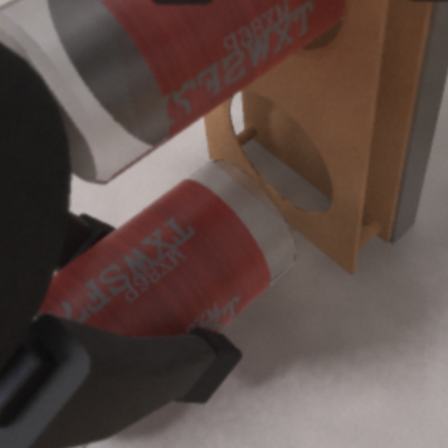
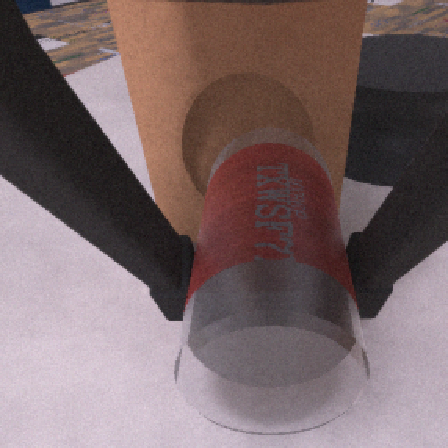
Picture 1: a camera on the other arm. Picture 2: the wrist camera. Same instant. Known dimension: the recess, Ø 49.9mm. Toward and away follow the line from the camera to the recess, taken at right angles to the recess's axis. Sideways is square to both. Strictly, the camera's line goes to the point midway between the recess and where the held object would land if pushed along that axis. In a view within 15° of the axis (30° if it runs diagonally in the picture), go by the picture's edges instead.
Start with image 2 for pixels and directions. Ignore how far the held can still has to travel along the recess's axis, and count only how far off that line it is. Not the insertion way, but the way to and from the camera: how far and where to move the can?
5 mm closer to the camera
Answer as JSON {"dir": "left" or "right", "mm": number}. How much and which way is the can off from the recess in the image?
{"dir": "right", "mm": 8}
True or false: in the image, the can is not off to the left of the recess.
True
